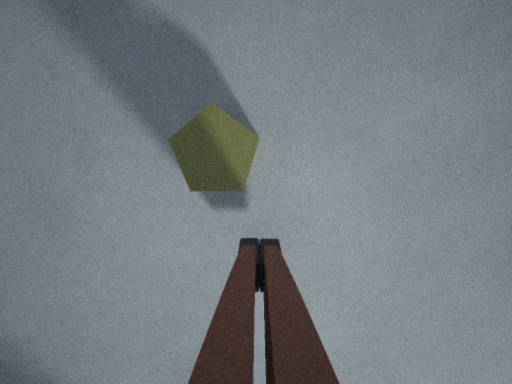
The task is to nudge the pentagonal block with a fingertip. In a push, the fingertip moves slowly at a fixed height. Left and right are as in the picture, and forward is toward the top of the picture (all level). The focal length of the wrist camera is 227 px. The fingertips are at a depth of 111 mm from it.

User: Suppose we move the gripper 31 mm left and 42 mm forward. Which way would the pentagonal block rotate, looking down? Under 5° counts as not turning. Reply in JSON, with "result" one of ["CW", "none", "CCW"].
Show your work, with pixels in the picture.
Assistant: The push goes from (259, 250) to (189, 164).
In the picture, it goes mostly up.
The center of mass is at (218, 151).
The push's line passes left of the center of mass.
Pushing up, left of the center of mass, turns it clockwise.
Answer: {"result": "CW"}

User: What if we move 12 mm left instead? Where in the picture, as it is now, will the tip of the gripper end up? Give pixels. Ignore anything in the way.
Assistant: (235, 250)
